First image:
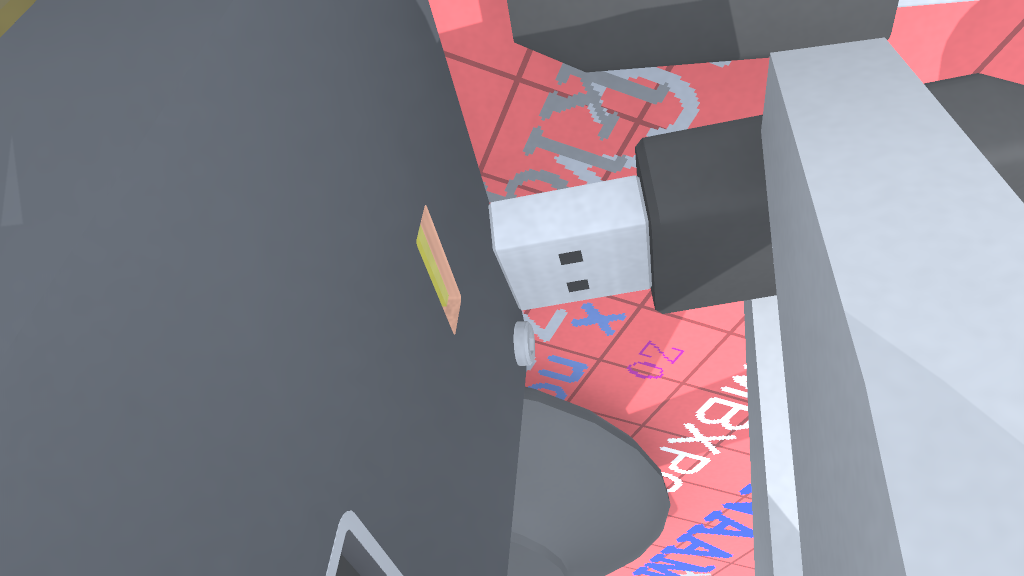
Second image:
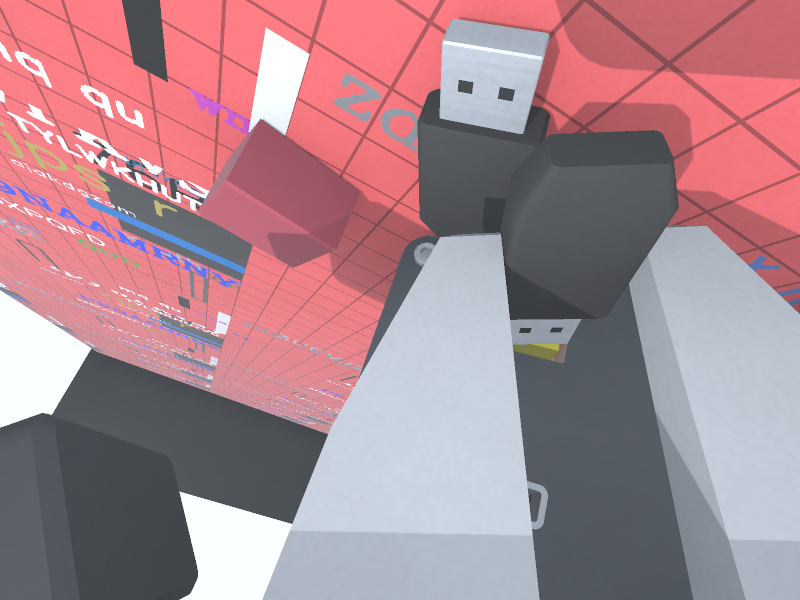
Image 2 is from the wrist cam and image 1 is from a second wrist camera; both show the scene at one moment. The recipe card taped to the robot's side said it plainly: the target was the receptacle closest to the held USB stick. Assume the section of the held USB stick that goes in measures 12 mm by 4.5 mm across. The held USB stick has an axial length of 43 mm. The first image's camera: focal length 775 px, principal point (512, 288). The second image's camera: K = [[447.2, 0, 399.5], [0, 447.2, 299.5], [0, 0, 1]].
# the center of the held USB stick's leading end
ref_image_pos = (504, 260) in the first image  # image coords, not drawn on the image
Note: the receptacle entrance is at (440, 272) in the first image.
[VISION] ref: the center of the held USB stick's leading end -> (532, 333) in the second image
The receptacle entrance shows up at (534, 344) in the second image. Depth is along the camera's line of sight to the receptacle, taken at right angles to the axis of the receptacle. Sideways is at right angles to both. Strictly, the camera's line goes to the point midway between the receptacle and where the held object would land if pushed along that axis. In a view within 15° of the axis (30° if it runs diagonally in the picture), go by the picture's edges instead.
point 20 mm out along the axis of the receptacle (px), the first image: (672, 255)
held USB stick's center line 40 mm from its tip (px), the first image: (1002, 171)
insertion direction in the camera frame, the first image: [-0.98, 0.07, 0.21]
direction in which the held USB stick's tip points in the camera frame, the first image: [-0.98, 0.17, 0.12]
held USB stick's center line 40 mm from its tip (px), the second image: (600, 167)
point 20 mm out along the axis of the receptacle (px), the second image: (555, 303)
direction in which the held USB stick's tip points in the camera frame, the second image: [0.06, 0.52, 0.85]
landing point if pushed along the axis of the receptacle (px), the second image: (527, 344)
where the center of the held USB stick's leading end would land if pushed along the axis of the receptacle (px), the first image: (436, 265)
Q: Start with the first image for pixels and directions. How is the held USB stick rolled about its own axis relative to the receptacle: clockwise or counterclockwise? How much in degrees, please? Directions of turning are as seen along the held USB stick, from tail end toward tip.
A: counterclockwise, 16.7°
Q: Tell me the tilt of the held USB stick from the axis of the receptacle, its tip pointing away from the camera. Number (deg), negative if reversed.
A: -5.3
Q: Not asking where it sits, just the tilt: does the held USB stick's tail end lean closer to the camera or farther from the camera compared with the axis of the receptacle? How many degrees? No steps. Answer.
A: farther, 5.3°
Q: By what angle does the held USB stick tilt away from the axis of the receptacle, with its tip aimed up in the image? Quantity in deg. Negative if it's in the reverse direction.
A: -5.6
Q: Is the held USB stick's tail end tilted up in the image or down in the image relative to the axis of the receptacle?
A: up
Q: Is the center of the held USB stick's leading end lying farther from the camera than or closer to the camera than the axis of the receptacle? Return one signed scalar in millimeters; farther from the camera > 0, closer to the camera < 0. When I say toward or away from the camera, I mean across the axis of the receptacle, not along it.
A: -1.1
